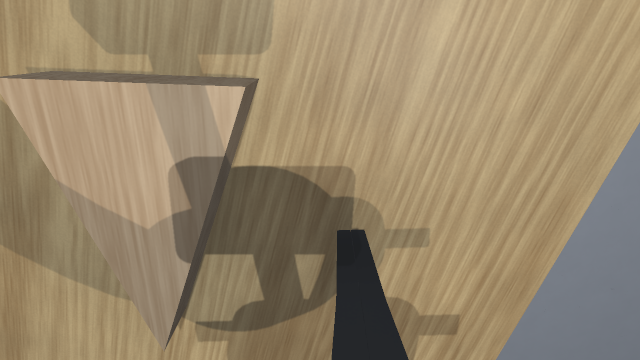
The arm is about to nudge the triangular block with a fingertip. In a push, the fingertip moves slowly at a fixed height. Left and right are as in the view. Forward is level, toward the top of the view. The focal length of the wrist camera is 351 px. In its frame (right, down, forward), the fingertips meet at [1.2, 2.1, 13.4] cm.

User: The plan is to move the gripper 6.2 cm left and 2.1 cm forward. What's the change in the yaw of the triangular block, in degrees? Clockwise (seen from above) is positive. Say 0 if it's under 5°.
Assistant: 0

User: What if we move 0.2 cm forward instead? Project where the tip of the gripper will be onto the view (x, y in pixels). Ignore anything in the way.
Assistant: [350, 230]
